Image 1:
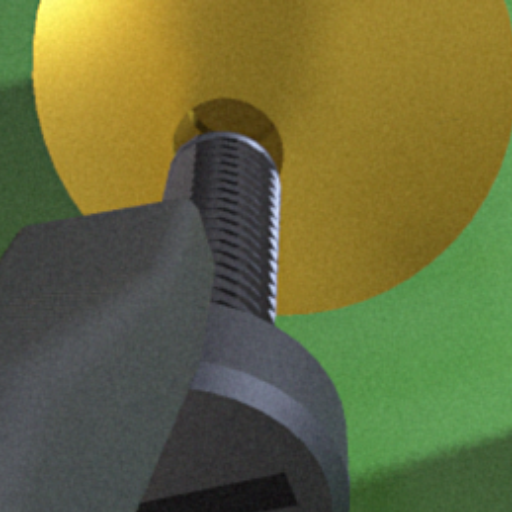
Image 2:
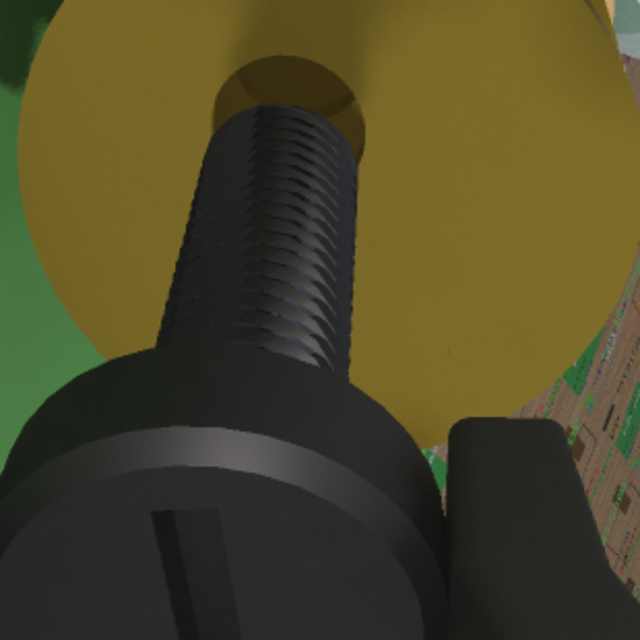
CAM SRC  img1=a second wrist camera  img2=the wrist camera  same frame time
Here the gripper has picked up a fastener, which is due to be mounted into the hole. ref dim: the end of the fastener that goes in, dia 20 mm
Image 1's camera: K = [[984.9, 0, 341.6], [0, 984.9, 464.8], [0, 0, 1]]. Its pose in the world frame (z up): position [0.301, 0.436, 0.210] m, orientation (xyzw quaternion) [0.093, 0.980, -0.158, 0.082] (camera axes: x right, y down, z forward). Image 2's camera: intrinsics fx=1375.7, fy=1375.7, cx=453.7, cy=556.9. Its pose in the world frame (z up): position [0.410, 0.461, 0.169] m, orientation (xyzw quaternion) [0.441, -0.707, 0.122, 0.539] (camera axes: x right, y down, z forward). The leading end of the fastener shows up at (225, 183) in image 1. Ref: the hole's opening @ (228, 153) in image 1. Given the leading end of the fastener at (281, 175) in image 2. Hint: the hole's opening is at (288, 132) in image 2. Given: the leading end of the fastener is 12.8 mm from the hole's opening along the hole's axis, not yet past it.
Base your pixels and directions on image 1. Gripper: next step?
It's lined up and straight, so slide it straight in.
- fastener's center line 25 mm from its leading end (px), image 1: (215, 252)
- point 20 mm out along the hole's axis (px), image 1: (222, 202)
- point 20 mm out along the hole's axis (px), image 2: (276, 201)
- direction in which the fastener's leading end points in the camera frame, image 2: [-0.03, -0.65, 0.76]
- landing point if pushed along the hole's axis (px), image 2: (288, 133)
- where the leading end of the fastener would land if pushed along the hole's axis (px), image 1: (228, 153)
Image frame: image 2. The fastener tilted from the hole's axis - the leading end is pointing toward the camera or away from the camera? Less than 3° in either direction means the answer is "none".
none
